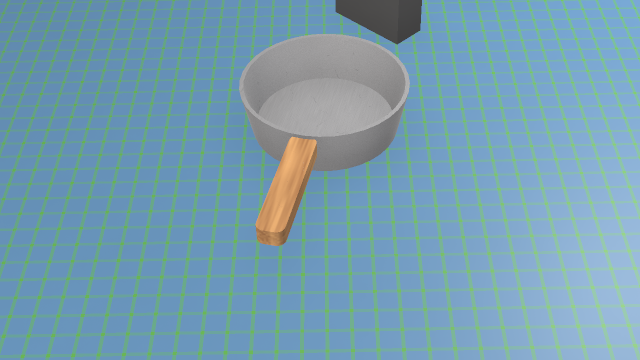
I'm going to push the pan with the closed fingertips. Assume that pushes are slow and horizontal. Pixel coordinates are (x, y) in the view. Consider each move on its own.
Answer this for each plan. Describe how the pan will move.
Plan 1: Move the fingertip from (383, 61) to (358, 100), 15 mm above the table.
It slides, and turns clockwise by about 10° (seen from above).
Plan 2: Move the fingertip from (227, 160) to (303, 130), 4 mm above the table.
It slides along with almost no turn.
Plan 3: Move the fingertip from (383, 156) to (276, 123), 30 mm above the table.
It slides, and turns clockwise by about 40° (seen from above).
